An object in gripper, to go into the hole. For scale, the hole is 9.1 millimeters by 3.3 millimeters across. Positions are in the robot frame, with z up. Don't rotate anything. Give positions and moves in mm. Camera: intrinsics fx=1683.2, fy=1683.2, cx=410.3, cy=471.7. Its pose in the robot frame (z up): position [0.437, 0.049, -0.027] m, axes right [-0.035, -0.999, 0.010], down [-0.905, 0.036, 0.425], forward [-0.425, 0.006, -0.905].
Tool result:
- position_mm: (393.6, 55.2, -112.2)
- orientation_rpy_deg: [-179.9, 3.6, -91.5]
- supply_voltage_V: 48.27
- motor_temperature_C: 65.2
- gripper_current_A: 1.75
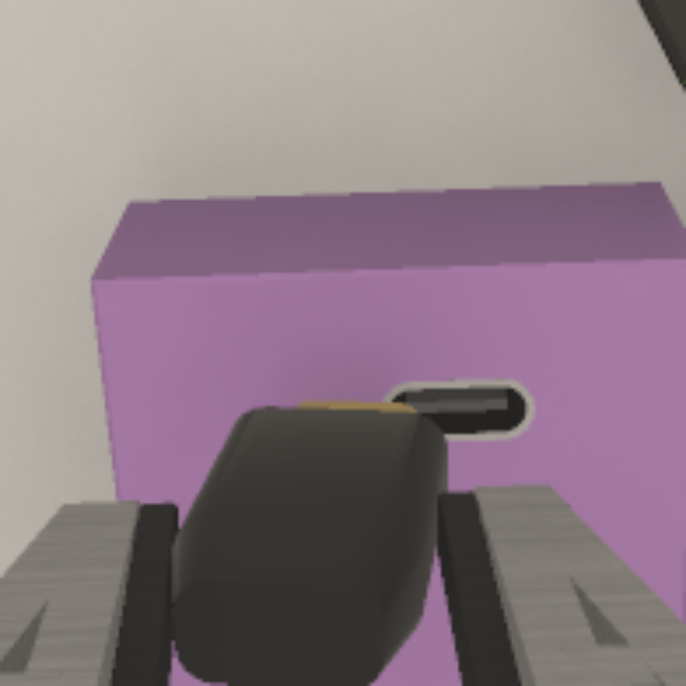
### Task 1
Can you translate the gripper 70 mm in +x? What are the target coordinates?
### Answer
(463.6, 55.2, -112.2)
